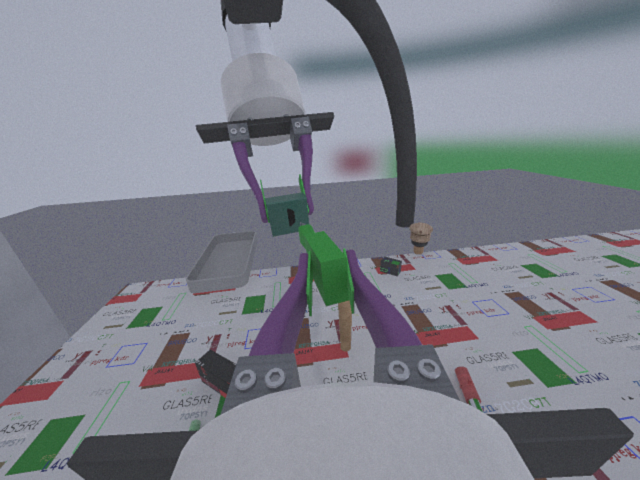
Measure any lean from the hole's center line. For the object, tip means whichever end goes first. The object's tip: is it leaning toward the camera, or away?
away

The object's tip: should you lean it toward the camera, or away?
toward

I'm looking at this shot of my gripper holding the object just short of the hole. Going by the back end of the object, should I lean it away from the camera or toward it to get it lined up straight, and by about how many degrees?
Away from the camera, 8°

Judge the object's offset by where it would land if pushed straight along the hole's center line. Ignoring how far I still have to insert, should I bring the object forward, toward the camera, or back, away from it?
I should bring it forward.

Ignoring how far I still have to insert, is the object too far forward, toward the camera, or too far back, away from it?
It's too far back.

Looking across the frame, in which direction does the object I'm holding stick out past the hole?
To the right.

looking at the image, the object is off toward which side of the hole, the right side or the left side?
the right side

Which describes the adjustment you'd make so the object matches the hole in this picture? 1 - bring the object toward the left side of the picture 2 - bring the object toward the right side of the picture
1
